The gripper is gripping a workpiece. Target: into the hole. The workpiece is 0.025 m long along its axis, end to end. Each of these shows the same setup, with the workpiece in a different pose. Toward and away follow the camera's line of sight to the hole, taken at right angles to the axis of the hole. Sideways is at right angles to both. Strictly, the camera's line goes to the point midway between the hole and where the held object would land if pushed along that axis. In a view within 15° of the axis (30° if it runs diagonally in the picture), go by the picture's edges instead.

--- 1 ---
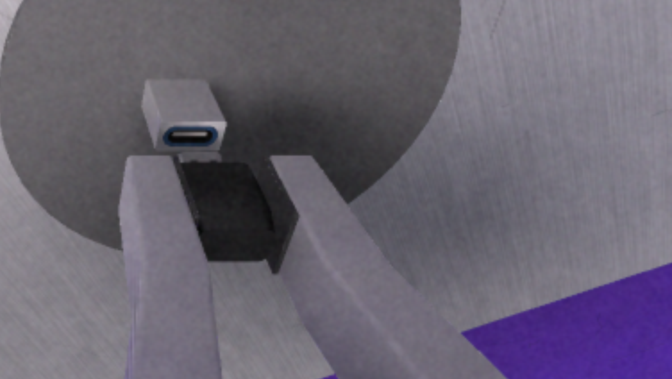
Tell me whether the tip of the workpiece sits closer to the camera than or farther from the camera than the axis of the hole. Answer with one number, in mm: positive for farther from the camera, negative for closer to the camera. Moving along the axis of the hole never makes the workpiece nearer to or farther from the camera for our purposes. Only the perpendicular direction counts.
0.0
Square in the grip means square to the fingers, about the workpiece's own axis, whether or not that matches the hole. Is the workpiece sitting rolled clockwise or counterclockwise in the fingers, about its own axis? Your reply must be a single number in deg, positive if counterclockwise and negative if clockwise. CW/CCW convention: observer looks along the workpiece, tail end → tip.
0
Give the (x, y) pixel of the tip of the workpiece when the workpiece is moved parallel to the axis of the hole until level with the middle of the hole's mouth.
(190, 136)

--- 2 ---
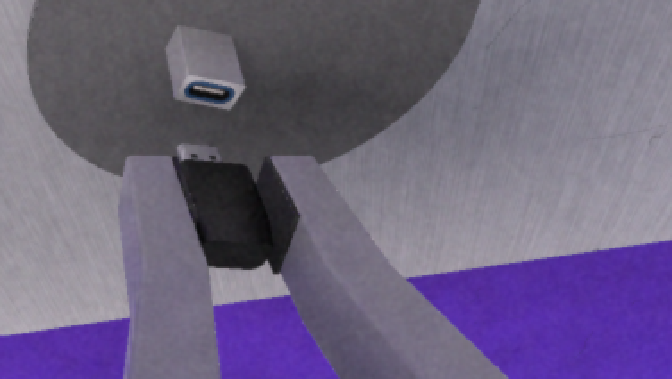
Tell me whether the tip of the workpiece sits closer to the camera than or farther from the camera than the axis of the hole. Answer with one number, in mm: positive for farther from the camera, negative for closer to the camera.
-5.8
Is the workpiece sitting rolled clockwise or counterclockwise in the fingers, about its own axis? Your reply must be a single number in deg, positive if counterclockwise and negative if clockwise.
-10
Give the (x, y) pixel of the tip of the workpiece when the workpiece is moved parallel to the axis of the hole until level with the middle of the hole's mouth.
(183, 78)
